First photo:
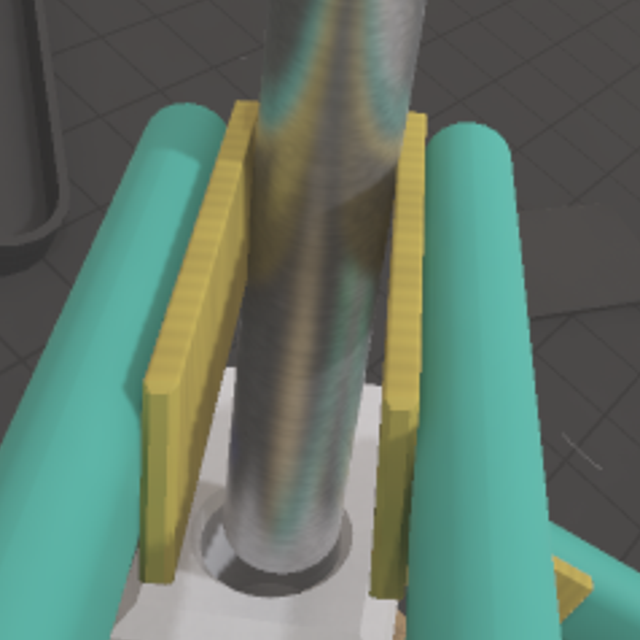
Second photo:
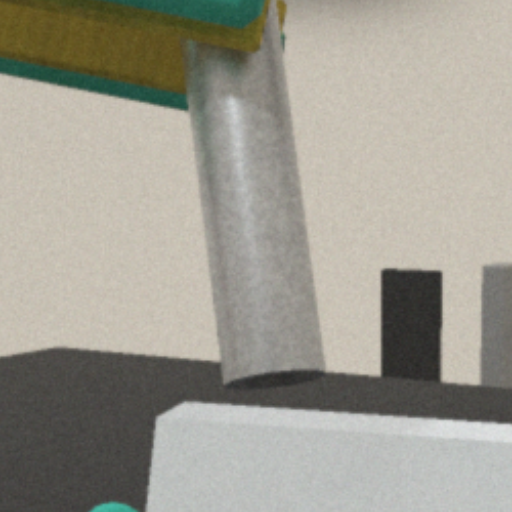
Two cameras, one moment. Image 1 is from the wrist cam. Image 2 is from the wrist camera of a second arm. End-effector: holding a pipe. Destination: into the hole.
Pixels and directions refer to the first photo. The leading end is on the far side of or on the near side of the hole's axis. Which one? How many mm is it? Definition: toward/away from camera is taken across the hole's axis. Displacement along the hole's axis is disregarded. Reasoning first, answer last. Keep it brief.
The first photo: leading end at (282, 518), hole at (271, 533)
The second photo: leading end at (275, 380), hole at (298, 426)
Let g be the gap along the axis, d the offset away from the first photo's camera, and s the offset to the right in the first photo
s ≈ 0.9 mm
In the first photo it looks 1.3 mm out along the axis: 0.71 g + 0.7 d = 1.3
In the second photo it looks -2.9 mm across the axis (right is positive): 1.0 d + 0.04 s = -2.9
Solving: g = 4.7 mm, d = -2.9 mm
Answer: near side, 2.9 mm
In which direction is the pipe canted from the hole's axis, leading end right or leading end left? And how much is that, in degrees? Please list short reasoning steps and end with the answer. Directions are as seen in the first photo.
Leading end at (282, 518)
50 mm back along its center line: (331, 123)
If it were straight, that would be at (306, 39)
The difference has a component of 27.3 px right
At about 12.87 px/mm, that's 27.3 / 12.87 = 2.1 mm
Its back end leans asin(2.1 / 50) = 2° that way, so its leading end points left
Answer: left, 2°
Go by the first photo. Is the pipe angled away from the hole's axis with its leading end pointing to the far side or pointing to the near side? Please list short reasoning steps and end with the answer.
If it were straight, the pipe would be seen about 46° from end-on
It's seen about 33° from end-on
Its back end leans 46 - 33 = 13° to the near side, so its leading end points to the far side
Answer: far side
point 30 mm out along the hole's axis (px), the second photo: (321, 162)
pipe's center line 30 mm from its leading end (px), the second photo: (240, 111)
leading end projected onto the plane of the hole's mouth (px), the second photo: (271, 422)
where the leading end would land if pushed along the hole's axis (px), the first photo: (280, 556)
